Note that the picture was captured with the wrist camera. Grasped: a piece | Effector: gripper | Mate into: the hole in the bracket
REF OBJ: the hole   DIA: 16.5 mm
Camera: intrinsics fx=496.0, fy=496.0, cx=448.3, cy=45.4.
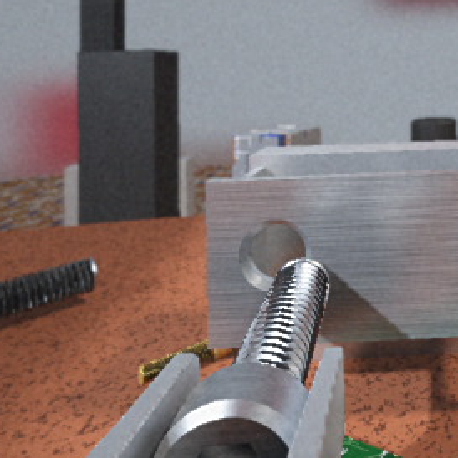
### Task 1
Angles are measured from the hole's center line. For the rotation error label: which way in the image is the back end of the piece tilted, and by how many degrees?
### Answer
Right, 4°
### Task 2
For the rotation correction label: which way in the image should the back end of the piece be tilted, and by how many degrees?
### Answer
Left, 4°
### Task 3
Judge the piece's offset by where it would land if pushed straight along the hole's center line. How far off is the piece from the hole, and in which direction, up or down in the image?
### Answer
7.9 mm down
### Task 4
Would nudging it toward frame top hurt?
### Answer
No
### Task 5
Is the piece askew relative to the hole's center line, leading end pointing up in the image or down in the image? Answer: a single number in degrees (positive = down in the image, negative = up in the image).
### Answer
-4
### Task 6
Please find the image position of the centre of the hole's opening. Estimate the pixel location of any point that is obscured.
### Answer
(275, 255)
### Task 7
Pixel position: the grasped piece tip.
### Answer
(302, 284)
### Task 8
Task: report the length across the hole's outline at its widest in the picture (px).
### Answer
59
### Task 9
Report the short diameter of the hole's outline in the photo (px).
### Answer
57
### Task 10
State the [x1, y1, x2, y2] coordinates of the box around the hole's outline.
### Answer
[246, 226, 303, 284]
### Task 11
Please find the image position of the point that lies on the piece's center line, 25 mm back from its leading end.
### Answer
(282, 338)
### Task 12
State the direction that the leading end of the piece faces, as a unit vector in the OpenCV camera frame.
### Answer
[-0.10, -0.03, 0.99]
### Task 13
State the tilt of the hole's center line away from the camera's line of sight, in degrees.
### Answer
26
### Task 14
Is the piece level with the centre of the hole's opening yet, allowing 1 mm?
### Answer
yes
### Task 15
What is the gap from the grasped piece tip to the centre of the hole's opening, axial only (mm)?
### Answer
0.8
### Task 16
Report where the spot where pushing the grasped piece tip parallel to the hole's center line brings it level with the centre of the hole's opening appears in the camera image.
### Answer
(303, 283)
